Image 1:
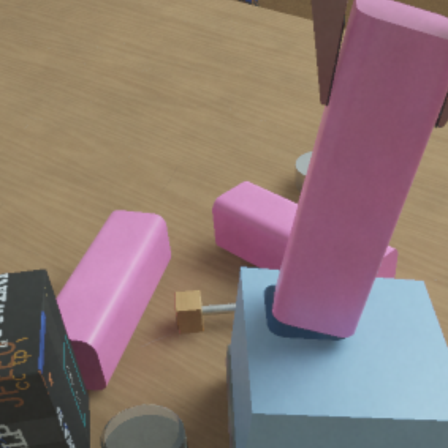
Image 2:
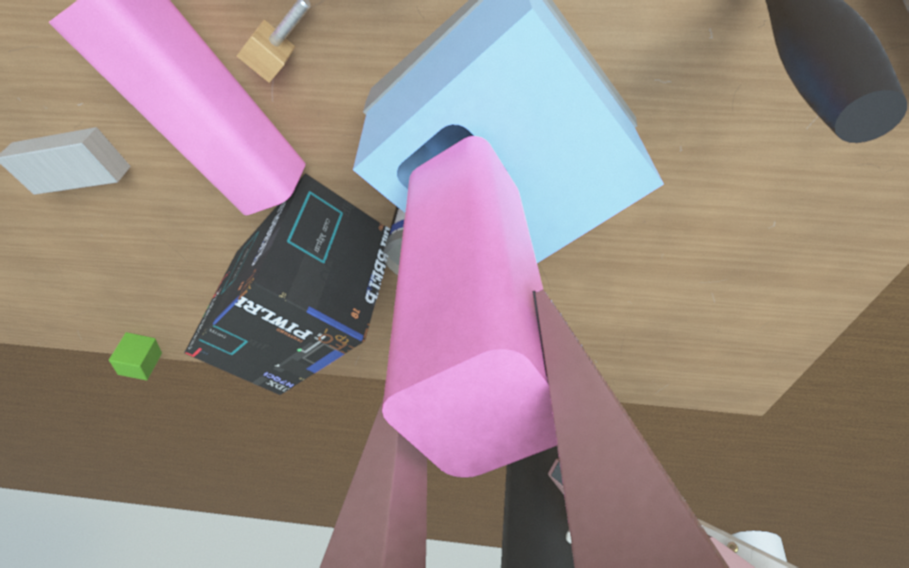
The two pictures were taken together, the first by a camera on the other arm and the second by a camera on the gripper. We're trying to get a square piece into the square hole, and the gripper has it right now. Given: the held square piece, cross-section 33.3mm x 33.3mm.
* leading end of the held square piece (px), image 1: (314,307)
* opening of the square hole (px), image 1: (305,311)
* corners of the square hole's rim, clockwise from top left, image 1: (262,283), (339,288), (351,341), (268,336)
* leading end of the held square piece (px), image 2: (464,189)
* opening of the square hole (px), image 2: (452,175)
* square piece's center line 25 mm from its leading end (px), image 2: (467,223)
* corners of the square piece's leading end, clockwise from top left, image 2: (401,177), (480,129), (525,201), (451,242)
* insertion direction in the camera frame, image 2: [-0.01, -0.69, 0.72]
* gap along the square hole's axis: 6.3 mm
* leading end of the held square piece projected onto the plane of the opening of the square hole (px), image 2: (464,180)
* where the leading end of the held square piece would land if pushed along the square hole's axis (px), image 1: (311,319)
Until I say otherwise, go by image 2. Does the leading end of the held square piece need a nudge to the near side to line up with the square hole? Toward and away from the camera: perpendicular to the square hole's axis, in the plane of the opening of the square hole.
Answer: yes
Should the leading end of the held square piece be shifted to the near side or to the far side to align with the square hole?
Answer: near side
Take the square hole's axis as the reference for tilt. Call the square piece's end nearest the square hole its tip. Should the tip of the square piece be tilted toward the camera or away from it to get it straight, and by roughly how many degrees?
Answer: Toward the camera, 7°
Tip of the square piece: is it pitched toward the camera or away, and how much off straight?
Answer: Away, 7°
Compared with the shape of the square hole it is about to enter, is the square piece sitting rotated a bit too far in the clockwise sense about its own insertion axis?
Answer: Yes
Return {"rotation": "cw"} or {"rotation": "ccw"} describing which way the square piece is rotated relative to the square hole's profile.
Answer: {"rotation": "cw"}
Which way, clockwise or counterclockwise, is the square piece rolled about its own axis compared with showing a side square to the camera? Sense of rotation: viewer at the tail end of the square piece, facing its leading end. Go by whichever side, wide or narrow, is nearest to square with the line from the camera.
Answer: counterclockwise
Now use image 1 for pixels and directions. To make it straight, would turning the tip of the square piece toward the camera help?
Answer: No
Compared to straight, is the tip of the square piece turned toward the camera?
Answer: Yes
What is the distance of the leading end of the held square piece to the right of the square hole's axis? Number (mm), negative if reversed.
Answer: 3.1
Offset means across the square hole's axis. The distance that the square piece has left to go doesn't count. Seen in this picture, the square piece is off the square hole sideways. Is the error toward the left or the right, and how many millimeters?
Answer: Toward the right, 3.1 mm
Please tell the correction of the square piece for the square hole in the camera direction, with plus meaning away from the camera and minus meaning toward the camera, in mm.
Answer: +3.9 mm
